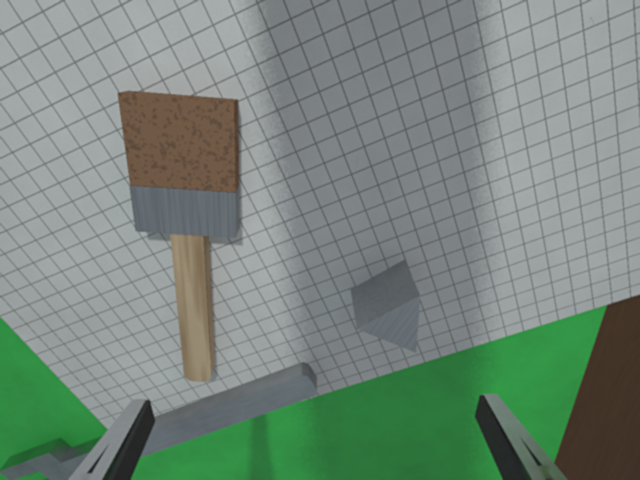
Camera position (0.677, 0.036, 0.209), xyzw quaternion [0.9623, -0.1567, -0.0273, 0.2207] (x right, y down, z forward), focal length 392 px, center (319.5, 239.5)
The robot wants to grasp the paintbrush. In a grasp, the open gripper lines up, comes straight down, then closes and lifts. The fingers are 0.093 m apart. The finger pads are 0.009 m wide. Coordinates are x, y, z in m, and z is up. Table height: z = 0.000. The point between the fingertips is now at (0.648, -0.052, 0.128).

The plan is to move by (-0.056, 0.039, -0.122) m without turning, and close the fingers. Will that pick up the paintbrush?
Yes

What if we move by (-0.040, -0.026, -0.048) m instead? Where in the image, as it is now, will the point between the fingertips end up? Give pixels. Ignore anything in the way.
(246, 379)

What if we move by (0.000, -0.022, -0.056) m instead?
(330, 337)

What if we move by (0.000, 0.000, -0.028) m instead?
(315, 342)
